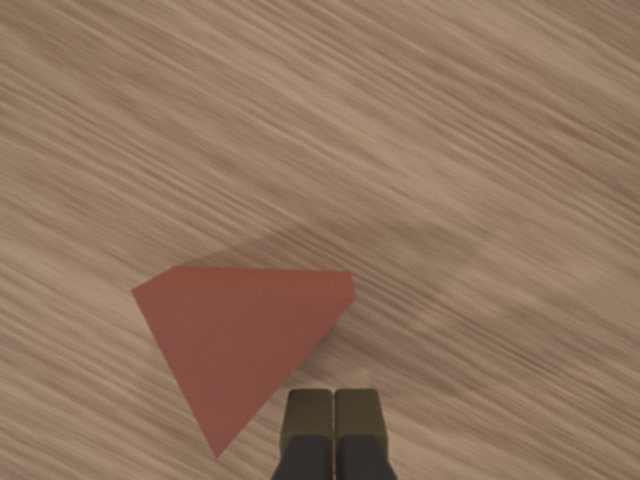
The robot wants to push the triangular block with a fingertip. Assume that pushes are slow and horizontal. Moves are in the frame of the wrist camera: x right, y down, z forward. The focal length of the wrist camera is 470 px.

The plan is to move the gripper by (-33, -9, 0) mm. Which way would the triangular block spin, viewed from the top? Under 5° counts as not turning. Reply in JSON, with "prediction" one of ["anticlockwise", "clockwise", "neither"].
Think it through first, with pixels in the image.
The push goes from (333, 417) to (188, 378).
In the image, it goes mostly left.
The center of mass is at (245, 329).
The push's line passes below the center of mass.
Pushing left, below the center of mass, turns it clockwise.
Answer: {"prediction": "clockwise"}

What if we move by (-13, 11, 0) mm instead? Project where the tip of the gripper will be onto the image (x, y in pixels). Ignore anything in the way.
(277, 464)

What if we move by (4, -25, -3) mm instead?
(351, 311)

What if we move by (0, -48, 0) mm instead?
(333, 209)
